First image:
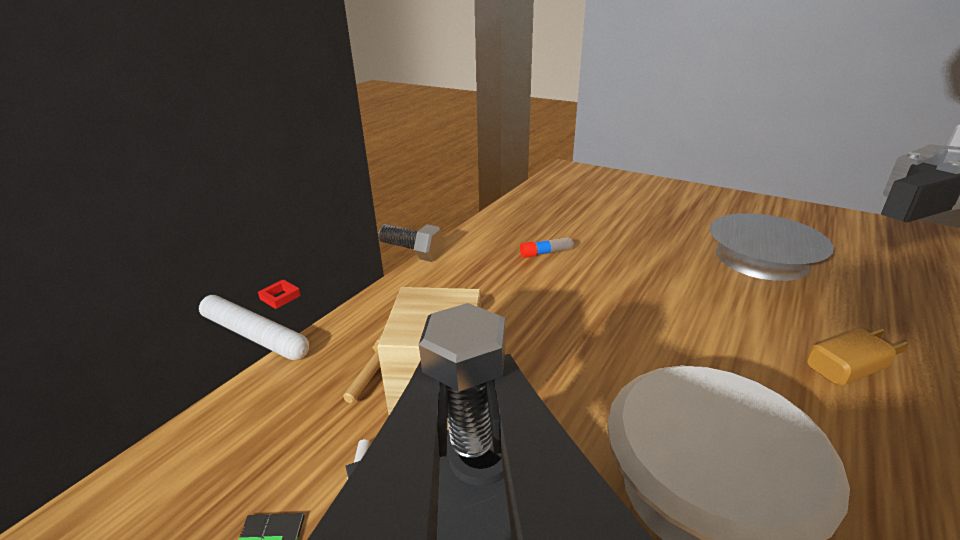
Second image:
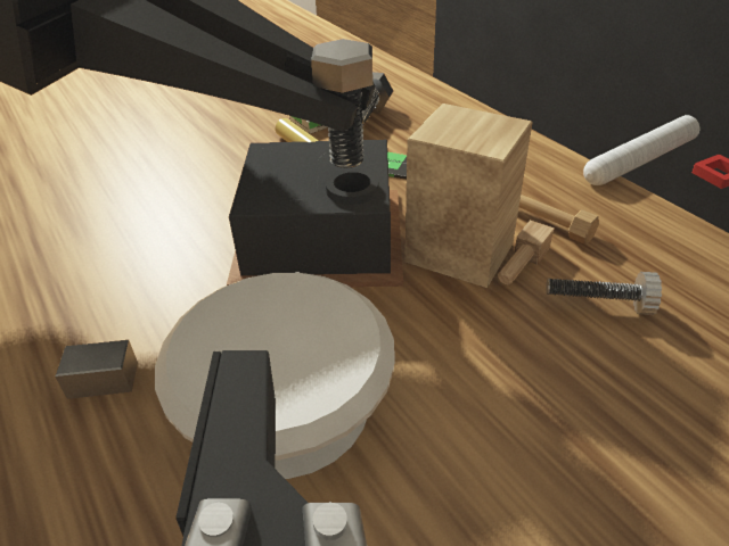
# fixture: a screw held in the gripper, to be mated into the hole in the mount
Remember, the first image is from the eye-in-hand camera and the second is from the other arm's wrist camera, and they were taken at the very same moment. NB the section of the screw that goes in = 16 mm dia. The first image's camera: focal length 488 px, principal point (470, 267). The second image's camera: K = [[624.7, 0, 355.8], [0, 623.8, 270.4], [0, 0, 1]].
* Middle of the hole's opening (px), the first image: (480, 448)
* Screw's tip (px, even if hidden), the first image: (471, 440)
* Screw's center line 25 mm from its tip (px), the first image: (467, 390)
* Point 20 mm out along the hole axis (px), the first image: (479, 411)
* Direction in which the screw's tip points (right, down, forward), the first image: [0.06, 0.85, 0.52]
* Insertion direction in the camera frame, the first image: [0.03, 0.85, 0.52]
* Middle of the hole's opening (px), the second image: (352, 181)
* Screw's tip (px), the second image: (346, 160)
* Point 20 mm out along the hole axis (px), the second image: (350, 144)
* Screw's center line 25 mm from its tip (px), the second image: (344, 110)
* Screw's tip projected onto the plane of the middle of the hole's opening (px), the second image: (347, 177)
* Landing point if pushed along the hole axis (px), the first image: (472, 456)

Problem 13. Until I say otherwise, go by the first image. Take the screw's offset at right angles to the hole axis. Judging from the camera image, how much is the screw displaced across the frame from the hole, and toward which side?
3.2 mm toward the left

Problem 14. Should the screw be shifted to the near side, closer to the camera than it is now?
No

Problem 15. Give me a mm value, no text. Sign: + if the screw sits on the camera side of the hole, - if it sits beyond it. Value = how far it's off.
3.5

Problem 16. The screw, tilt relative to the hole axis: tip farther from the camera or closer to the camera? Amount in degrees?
0°
